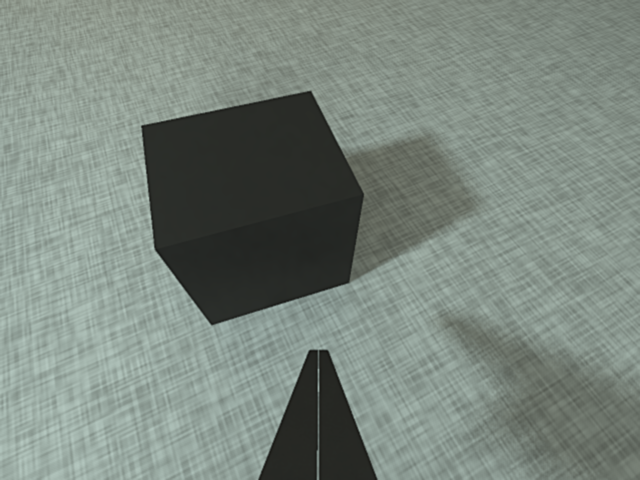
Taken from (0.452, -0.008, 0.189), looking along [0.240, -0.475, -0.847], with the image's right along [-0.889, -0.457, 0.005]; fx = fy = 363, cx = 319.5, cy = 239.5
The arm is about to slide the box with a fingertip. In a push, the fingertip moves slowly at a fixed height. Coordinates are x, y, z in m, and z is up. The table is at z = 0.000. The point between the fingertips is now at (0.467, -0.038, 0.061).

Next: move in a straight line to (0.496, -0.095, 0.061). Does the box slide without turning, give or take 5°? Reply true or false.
false
